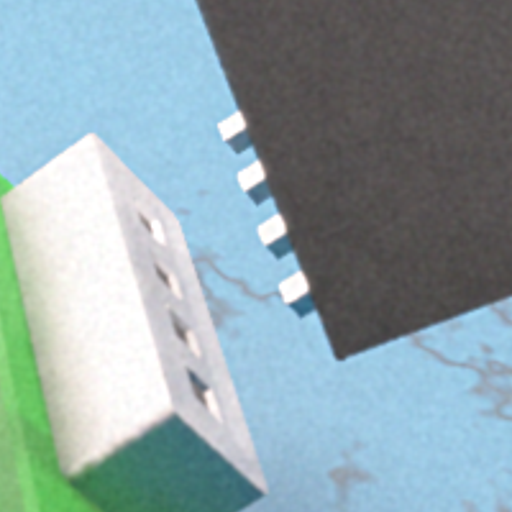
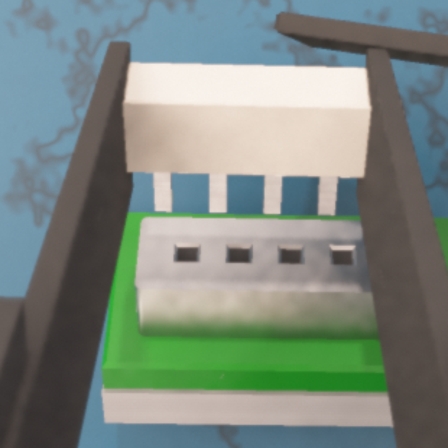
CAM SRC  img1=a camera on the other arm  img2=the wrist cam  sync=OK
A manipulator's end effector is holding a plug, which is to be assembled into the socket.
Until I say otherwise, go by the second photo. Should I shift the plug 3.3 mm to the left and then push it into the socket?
No. That move goes the wrong way. Tilt the plug's tail end 2° toward the viewer, pivoting on its leading end. Shift the plug 3.3 mm to the right. Then push it straight in.
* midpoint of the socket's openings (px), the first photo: x=174, y=302
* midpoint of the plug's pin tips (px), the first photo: x=257, y=216
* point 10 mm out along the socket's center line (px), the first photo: x=265, y=242
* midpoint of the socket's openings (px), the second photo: x=265, y=253
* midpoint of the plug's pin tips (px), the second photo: x=245, y=207
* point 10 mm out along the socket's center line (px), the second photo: x=267, y=207
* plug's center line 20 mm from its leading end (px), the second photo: x=247, y=100
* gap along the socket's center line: 10.2 mm
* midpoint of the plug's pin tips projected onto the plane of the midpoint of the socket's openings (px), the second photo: x=243, y=254
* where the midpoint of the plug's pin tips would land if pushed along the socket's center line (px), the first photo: x=166, y=278
